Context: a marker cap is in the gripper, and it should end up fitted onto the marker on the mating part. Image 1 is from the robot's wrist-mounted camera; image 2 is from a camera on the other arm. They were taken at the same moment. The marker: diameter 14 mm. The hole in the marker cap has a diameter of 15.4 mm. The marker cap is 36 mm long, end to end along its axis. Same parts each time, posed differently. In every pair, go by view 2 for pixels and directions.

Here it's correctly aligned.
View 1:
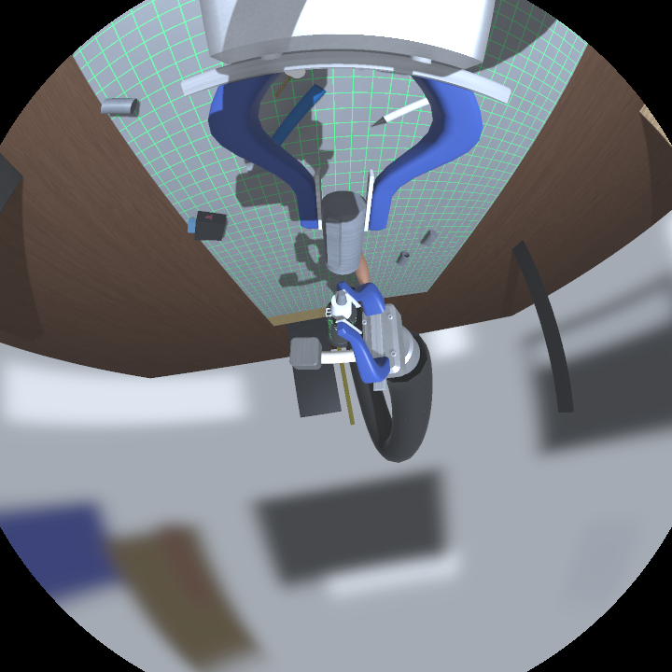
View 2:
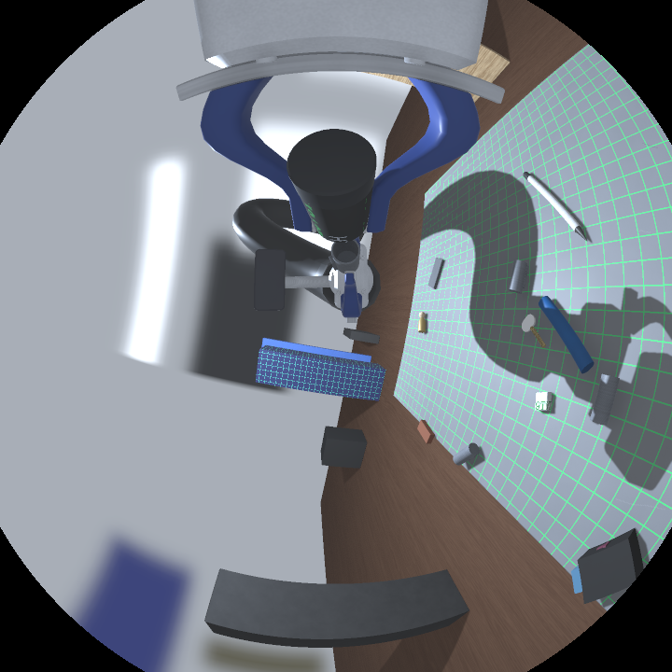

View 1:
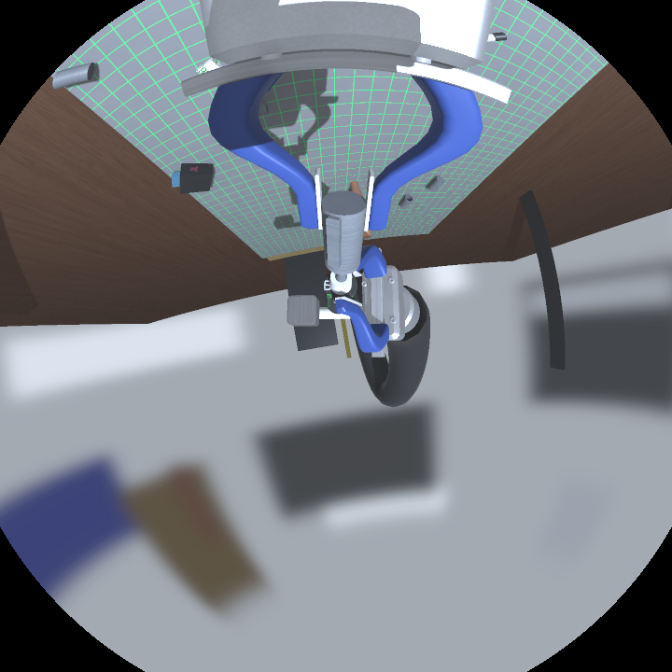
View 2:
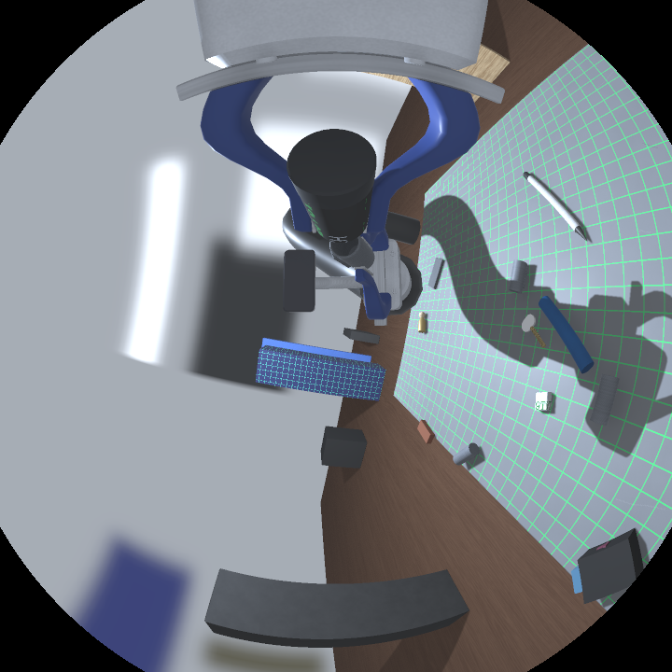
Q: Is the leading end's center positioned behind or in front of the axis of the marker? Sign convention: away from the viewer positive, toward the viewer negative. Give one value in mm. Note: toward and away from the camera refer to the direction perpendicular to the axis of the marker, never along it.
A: 0
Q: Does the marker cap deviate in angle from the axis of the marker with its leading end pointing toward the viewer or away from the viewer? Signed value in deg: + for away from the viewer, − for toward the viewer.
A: 3
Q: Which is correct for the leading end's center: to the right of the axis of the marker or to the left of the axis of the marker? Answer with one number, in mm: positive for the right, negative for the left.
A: 0
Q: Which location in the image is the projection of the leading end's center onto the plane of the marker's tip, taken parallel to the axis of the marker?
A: (343, 235)
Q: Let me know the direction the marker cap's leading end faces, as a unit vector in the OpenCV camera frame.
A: [-0.36, 0.07, -0.93]

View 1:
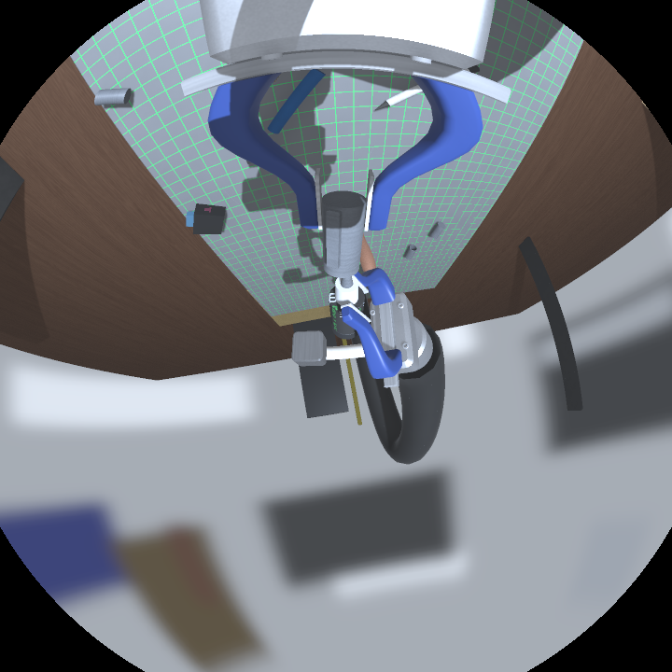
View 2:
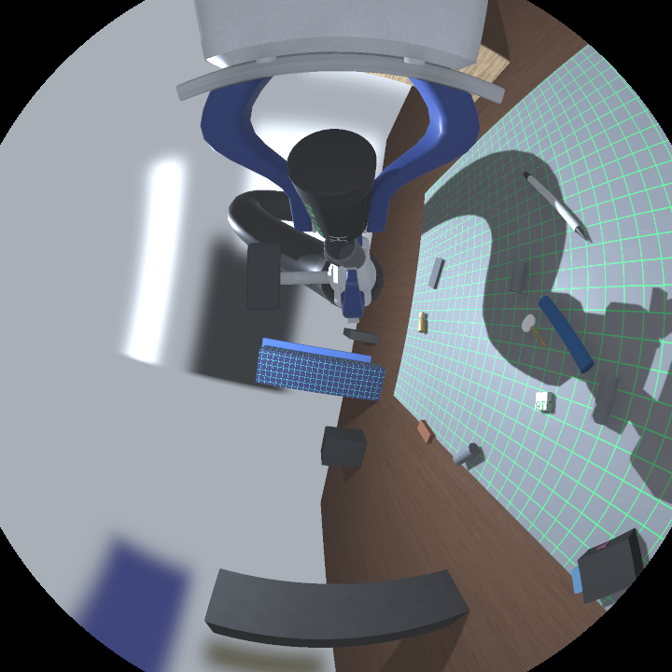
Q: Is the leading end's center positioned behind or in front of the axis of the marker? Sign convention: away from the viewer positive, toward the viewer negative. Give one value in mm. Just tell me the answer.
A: -2
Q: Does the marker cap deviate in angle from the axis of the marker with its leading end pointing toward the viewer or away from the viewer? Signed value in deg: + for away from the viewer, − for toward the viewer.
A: -1
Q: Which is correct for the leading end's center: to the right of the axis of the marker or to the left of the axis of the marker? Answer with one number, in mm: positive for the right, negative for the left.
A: -3
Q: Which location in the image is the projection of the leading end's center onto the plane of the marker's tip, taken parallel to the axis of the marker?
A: (338, 240)
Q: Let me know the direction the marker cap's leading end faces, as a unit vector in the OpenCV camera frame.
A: [-0.25, 0.14, -0.96]

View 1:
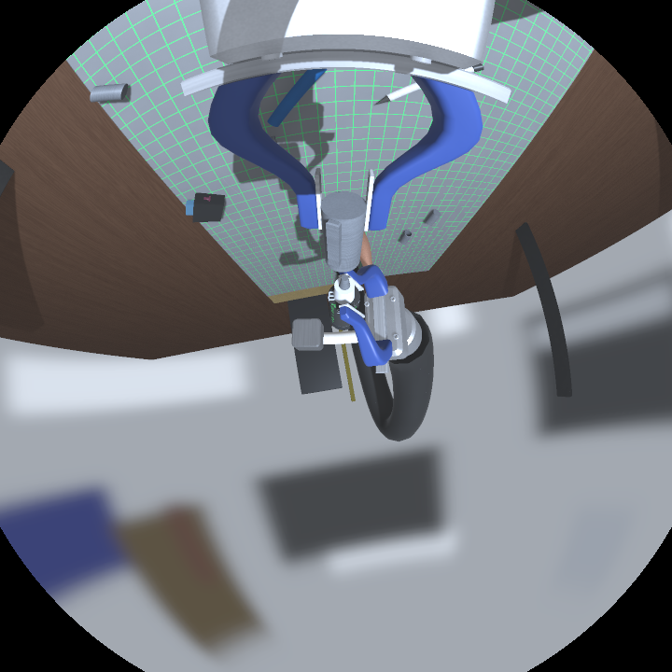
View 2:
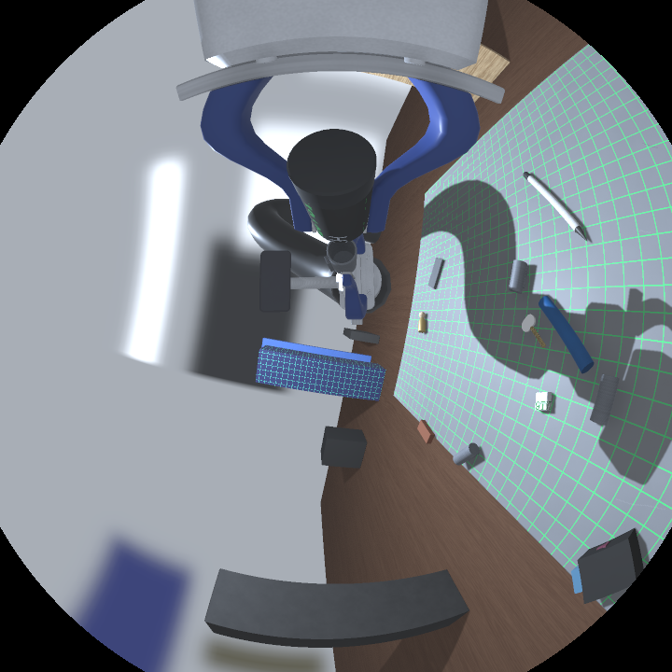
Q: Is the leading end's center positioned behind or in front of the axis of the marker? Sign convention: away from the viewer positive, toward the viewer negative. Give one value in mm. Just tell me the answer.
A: -1
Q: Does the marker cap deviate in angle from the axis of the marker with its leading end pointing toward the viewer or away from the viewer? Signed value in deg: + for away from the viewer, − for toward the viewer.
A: 0
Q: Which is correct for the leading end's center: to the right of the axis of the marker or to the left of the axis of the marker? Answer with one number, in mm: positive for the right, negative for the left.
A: -2
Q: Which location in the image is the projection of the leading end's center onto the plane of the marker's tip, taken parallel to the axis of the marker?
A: (339, 238)
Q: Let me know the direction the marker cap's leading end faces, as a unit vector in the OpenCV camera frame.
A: [-0.08, 0.09, -0.99]

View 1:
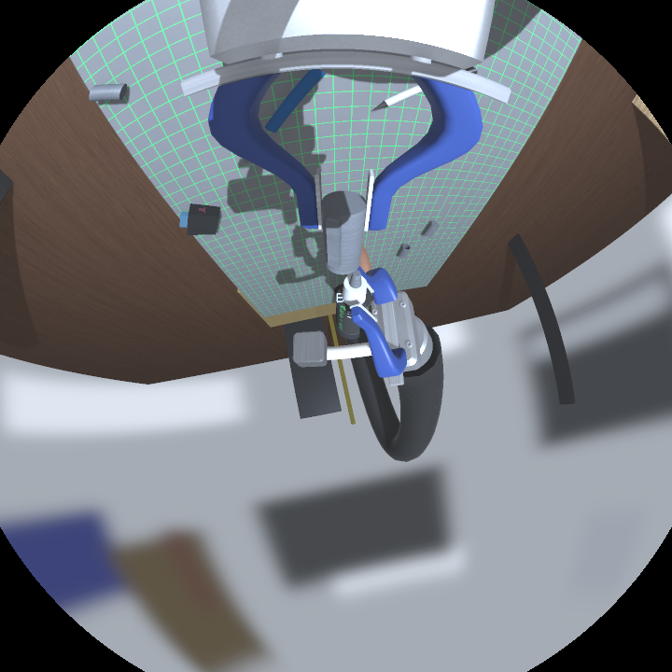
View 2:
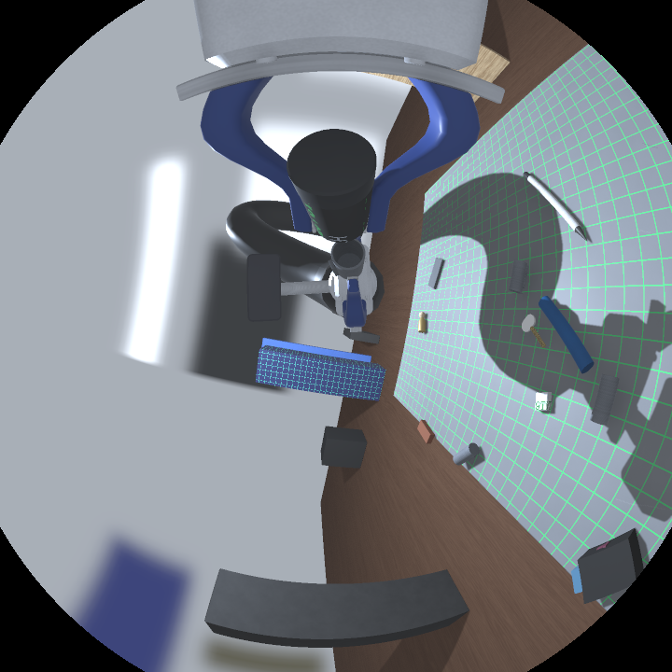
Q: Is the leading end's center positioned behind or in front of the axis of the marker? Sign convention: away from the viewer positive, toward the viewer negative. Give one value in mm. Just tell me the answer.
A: -7
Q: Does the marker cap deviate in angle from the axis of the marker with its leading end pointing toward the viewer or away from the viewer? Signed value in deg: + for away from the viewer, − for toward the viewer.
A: 0
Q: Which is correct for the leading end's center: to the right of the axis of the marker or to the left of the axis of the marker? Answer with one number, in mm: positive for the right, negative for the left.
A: 1
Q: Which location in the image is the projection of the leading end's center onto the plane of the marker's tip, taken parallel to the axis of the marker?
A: (347, 249)
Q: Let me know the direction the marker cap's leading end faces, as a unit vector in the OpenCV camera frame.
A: [-0.08, 0.09, -0.99]
